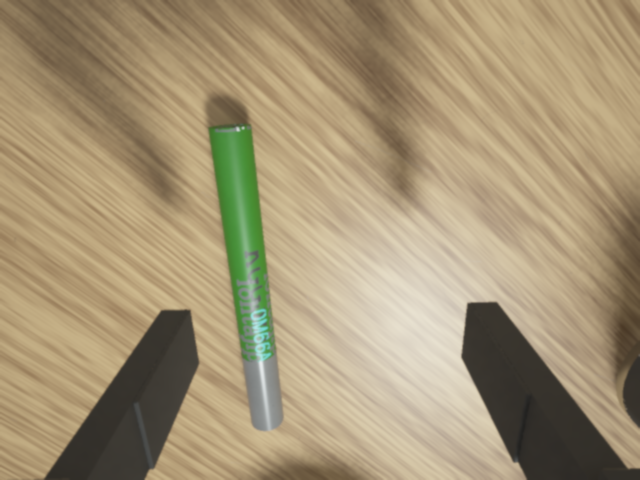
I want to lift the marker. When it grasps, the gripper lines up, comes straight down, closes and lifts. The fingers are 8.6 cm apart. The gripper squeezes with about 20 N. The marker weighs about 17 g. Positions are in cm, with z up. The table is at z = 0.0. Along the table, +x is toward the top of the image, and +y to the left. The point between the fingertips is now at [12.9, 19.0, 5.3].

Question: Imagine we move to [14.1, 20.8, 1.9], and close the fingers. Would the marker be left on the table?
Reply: Yes

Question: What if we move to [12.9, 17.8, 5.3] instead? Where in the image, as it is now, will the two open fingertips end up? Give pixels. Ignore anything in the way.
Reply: [233, 336] and [502, 330]

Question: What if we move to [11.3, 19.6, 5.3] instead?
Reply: [182, 376] and [438, 370]

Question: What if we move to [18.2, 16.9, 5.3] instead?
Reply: [252, 176] and [566, 166]

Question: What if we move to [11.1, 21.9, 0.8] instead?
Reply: [164, 311] and [359, 306]

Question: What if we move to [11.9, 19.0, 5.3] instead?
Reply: [198, 362] and [459, 356]

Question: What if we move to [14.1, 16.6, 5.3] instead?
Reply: [267, 305] and [545, 299]
